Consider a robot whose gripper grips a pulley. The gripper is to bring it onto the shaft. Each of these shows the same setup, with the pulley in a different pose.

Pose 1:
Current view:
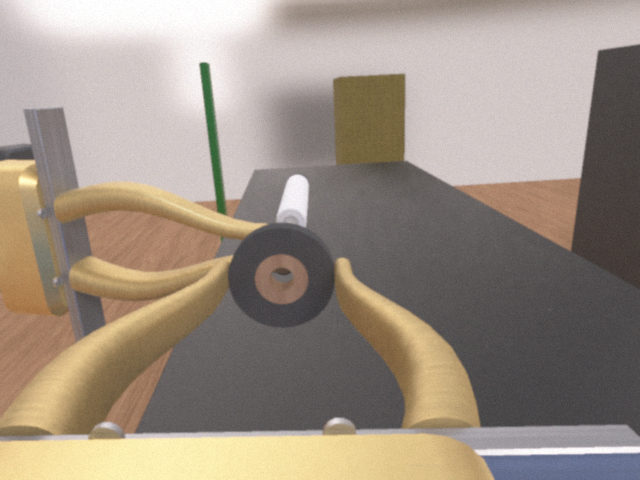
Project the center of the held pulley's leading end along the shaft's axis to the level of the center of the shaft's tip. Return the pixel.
[284, 266]

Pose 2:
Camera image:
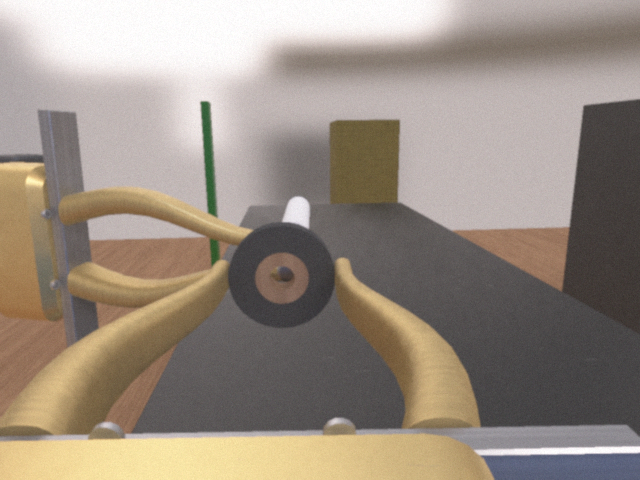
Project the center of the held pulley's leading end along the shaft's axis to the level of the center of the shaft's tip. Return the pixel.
[283, 268]

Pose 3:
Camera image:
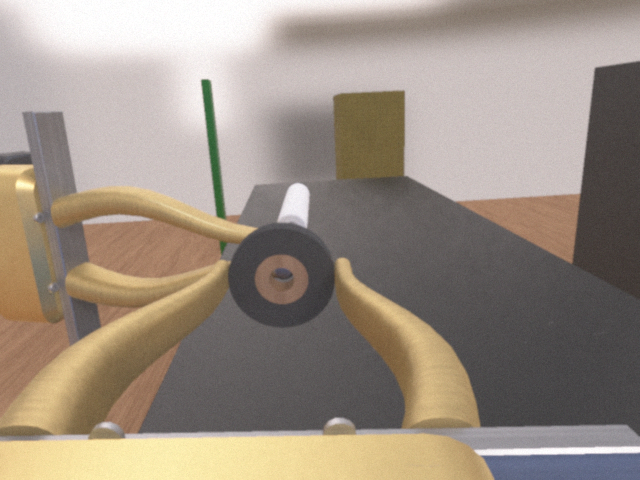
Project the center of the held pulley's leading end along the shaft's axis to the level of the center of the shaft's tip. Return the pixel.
[283, 270]

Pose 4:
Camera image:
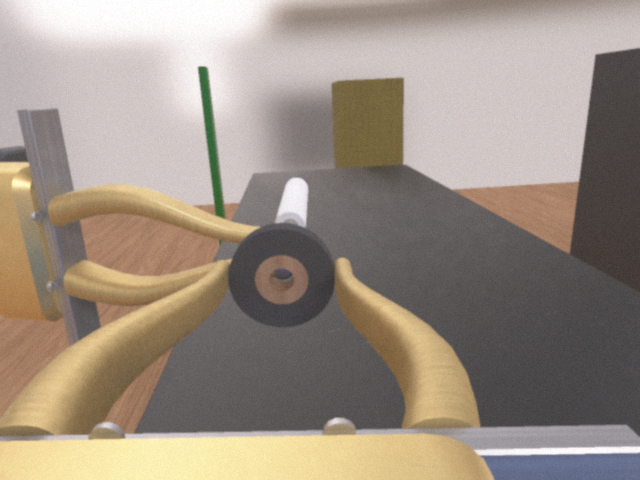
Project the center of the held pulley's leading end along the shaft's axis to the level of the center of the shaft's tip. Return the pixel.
[283, 270]
